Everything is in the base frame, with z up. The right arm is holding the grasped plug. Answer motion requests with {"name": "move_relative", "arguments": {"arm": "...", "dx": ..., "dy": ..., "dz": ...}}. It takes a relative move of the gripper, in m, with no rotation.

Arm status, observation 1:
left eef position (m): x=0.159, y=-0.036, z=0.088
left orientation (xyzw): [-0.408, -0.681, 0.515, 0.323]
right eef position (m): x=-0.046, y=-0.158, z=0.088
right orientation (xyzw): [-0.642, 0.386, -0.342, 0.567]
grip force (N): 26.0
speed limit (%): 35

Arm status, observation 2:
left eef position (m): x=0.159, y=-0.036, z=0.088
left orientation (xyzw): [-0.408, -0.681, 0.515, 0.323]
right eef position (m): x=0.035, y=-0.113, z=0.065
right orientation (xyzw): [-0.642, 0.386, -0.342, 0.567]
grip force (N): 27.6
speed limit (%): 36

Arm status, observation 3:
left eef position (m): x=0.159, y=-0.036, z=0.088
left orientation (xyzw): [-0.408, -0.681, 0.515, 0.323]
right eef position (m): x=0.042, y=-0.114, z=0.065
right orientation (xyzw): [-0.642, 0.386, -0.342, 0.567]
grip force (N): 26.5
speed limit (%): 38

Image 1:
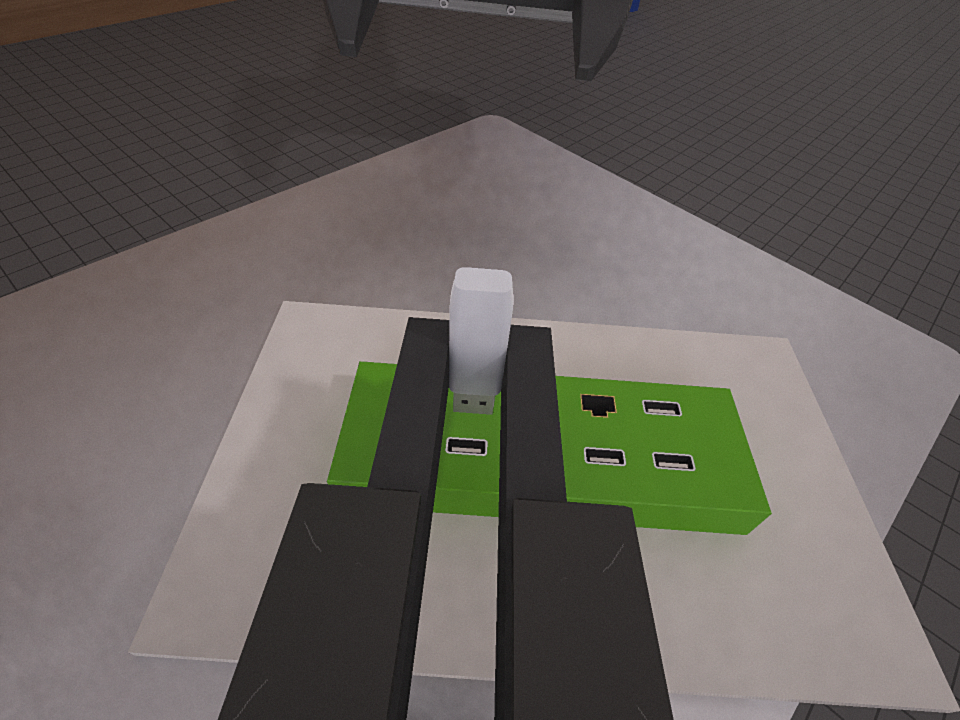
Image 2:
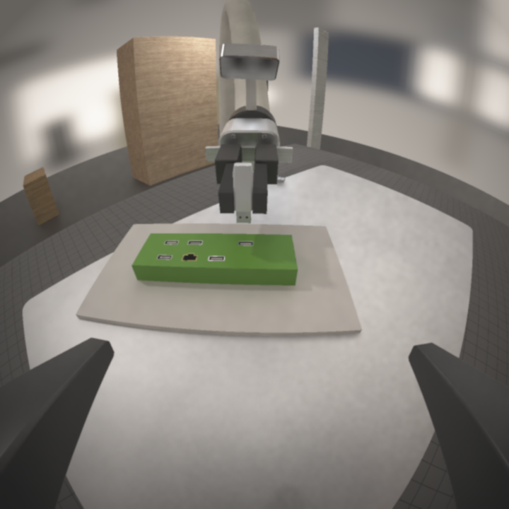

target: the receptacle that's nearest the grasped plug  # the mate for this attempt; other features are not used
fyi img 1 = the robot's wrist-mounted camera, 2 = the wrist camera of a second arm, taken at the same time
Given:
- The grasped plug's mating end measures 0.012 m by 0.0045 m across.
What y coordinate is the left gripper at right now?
-0.036 m
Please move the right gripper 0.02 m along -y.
{"name": "move_relative", "arguments": {"arm": "right", "dx": 0.000, "dy": -0.020, "dz": 0.000}}
